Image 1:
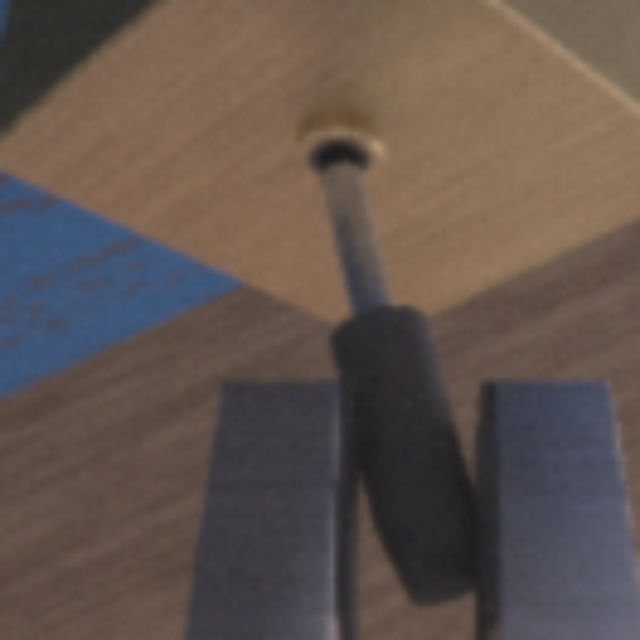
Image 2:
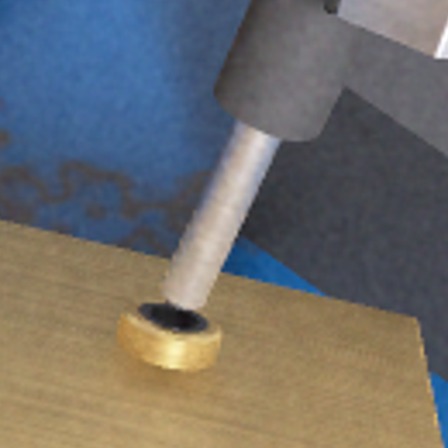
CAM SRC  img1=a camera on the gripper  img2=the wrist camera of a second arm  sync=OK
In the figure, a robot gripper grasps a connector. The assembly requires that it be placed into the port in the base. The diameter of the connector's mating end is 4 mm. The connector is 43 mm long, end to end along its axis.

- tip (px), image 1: x=338, y=170
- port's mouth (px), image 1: x=339, y=159
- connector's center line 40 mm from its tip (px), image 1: x=435, y=556
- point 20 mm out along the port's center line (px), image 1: x=332, y=339
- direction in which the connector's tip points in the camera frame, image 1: [-0.24, -0.92, 0.32]
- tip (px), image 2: x=179, y=300
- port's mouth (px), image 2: x=173, y=317
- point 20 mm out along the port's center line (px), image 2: x=236, y=79
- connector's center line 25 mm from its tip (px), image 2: x=305, y=25
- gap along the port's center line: 1.5 mm
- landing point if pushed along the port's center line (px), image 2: x=175, y=317
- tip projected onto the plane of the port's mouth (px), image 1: x=339, y=158

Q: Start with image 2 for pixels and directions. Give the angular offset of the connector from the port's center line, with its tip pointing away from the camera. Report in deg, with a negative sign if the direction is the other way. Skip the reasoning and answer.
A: 10

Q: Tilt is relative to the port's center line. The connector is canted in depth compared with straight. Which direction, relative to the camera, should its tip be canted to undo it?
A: Toward the camera

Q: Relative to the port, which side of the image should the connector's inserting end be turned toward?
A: Right

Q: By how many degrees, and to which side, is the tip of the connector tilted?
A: 9° to the left

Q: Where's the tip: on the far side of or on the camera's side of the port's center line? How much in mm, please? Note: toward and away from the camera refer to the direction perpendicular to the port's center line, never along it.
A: far side, 0.1 mm
